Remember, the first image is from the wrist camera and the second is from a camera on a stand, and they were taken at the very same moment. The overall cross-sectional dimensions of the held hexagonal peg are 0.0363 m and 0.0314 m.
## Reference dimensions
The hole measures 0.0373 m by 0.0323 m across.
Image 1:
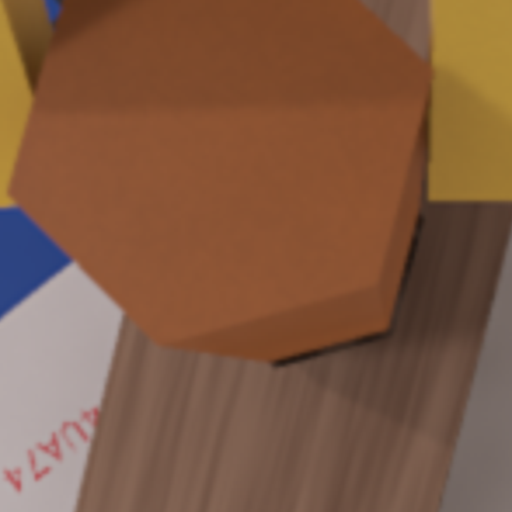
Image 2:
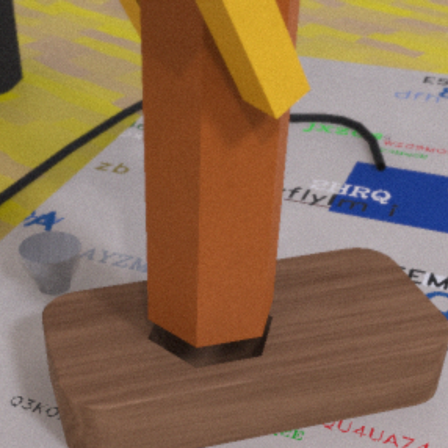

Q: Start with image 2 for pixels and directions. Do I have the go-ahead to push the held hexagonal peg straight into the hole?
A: Not yet. Move the held hexagonal peg 0.6 mm farther from the camera. Then push it straight in.
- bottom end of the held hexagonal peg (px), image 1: [299, 243]
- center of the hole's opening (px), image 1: [305, 250]
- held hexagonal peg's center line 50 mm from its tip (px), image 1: [263, 194]
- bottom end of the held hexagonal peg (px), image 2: [211, 308]
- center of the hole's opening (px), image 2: [211, 327]
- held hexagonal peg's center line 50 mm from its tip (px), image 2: [217, 137]
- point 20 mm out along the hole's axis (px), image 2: [212, 267]
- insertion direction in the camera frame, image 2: [0.02, 0.77, 0.64]
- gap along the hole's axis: 7.0 mm
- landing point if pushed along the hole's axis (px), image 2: [211, 329]
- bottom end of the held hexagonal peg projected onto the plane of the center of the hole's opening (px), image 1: [302, 248]
